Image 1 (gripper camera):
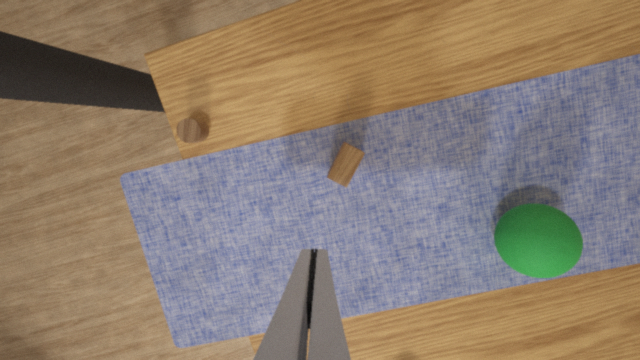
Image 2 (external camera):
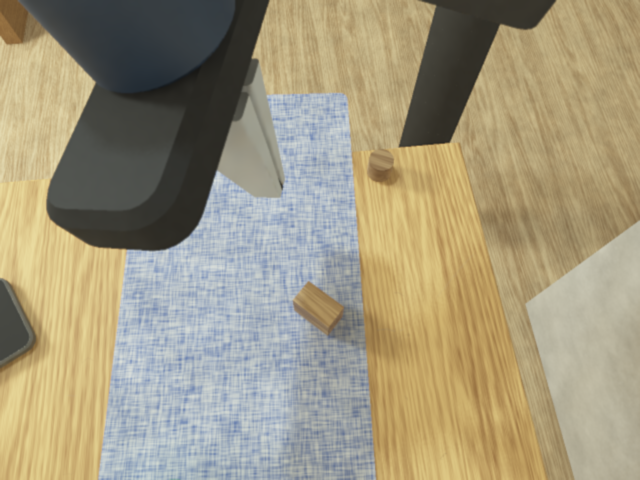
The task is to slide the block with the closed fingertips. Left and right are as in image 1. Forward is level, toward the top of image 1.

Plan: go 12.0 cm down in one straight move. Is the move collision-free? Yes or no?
Yes
